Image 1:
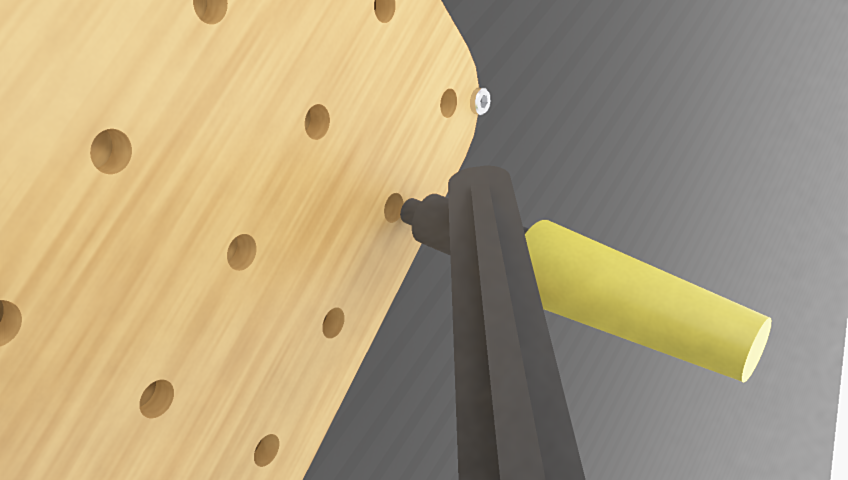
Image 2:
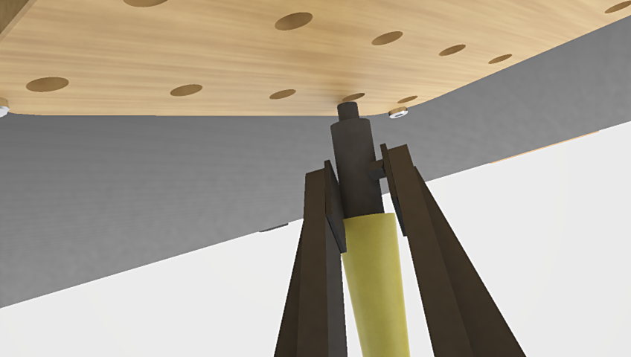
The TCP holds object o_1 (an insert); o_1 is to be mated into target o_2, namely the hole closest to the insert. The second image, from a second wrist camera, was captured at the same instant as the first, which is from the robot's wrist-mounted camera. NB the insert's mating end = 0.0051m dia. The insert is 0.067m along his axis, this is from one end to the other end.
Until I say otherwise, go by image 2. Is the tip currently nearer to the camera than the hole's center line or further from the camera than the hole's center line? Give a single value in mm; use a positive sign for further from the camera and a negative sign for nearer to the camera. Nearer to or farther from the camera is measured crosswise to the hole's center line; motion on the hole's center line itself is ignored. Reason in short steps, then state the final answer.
Image 2: tip at (346, 104), hole at (353, 97)
Image 1: tip at (408, 210), hole at (393, 207)
Let g be the gap along the axis, d the offset away from image 2's camera, and s the offset to the right in image 2
s ≈ -2.0 mm
In image 2 it looks 1.3 mm out along the axis: 0.97 g + 0.23 d = 1.3
In image 1 it looks -0.2 mm across the axis (down is positive): -0.53 d - 0.85 s = -0.2
Solving: g = 0.5 mm, d = 3.6 mm
So: 3.6
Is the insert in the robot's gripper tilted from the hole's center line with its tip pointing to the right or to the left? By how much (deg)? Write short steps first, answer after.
Tip at (346, 104)
50 mm back along its center line: (379, 309)
If it were straight, that would be at (402, 303)
The difference has a component of 23.7 px to the left
At about 4.25 px/mm, that's 23.7 / 4.25 = 5.6 mm
Its tail end leans asin(5.6 / 50) = 6° that way, so its tip points to the right
So: Right, 6°
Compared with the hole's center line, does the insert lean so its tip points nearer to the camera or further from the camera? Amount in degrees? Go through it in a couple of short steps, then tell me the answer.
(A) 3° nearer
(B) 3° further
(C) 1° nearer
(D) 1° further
If it were straight, the insert would be seen about 77° from end-on
It's seen about 74° from end-on
Its tail end leans 77 - 74 = 3° nearer to the camera, so its tip points further from the camera
So: B
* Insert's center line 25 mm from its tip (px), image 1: (516, 253)
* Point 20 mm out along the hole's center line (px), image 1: (482, 228)
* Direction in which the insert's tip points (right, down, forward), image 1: [-0.77, -0.33, 0.55]
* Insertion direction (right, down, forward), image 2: [-0.26, -0.96, 0.12]
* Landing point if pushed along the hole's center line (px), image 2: (346, 102)
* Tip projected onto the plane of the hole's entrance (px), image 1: (406, 209)
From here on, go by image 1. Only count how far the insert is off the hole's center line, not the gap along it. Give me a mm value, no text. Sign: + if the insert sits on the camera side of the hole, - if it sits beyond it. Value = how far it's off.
-4.1
